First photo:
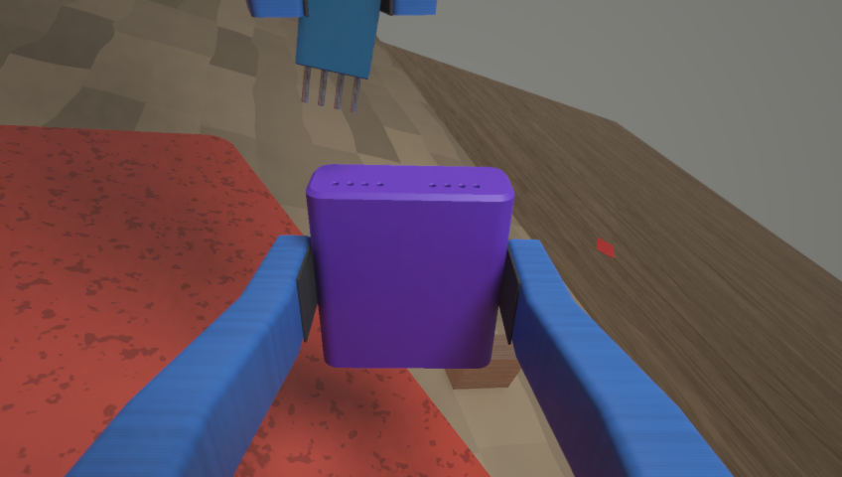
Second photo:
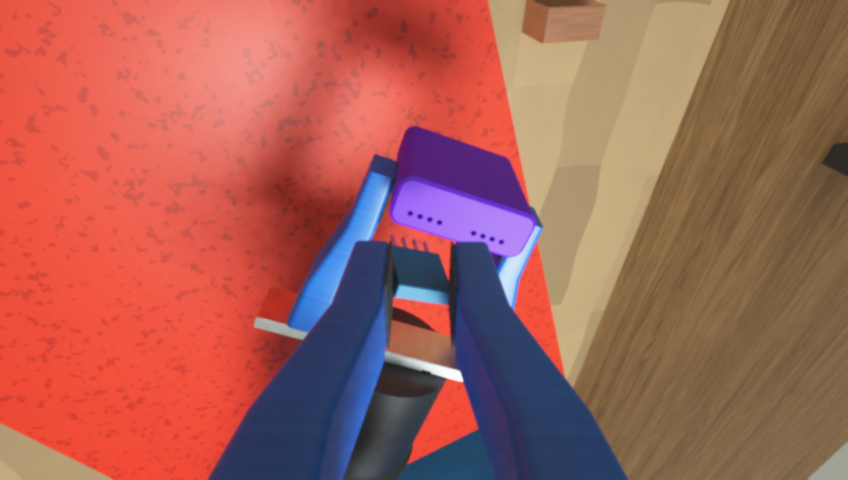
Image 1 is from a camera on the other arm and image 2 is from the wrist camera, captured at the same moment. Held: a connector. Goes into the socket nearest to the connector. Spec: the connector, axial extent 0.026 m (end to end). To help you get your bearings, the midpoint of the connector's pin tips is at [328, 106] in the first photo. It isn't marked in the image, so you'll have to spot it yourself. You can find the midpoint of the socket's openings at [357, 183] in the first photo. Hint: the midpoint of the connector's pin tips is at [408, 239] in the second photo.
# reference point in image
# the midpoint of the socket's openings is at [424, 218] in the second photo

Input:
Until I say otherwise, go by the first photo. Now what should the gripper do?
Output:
Swing the connector's back end 11 degrees left, pivoting on its tip. Move the connector 5 mm right and 1 mm to the near side. Then push it straight in.
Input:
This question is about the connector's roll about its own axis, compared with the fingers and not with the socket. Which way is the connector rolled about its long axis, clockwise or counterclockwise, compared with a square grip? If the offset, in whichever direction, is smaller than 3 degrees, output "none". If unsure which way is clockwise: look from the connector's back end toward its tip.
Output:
clockwise
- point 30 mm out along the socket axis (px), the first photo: [351, 50]
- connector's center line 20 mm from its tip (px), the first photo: [340, 7]
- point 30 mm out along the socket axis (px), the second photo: [425, 267]
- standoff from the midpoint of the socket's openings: 18 mm
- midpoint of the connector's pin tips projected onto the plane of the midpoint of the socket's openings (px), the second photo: [409, 212]
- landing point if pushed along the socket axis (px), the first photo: [334, 183]
